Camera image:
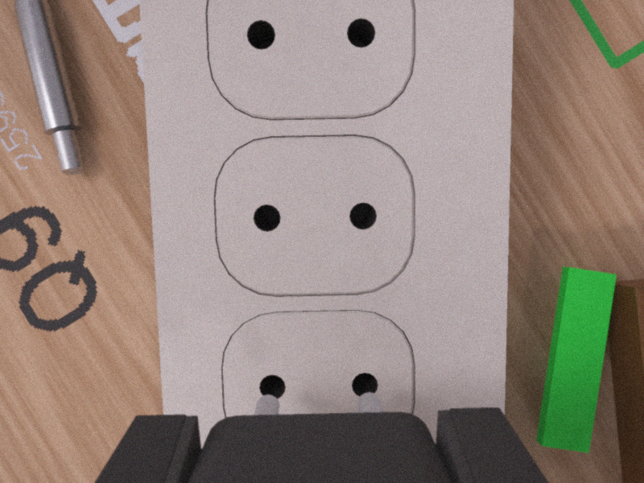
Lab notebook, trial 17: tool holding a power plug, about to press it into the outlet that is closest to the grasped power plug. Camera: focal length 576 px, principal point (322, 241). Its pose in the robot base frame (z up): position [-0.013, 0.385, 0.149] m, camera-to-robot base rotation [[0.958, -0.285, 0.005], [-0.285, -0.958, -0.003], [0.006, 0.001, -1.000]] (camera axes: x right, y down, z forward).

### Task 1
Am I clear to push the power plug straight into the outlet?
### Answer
Yes. It's lined up and straight, so guide it straight in.

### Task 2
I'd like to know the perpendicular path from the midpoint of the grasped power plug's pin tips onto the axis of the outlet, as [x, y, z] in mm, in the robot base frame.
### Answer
[-0.1, -0.4, -0.1]

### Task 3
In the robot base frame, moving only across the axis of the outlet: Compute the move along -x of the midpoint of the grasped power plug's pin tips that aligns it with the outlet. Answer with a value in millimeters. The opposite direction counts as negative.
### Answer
0

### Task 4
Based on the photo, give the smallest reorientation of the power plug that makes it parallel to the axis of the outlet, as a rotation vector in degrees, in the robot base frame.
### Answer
[0, 0, 0]

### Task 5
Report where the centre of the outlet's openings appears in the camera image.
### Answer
(318, 386)

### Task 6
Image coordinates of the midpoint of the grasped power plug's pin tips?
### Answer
(318, 403)

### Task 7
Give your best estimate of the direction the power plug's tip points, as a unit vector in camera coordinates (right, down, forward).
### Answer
[-0.01, -0.13, 0.99]

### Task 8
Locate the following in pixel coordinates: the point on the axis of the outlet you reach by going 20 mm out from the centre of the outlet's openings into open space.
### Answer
(319, 430)

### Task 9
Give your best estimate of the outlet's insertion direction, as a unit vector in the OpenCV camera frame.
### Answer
[-0.01, -0.13, 0.99]

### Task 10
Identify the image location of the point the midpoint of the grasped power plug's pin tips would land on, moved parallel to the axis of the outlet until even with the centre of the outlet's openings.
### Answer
(318, 384)

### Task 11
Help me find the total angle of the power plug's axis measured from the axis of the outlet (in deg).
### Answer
0 degrees
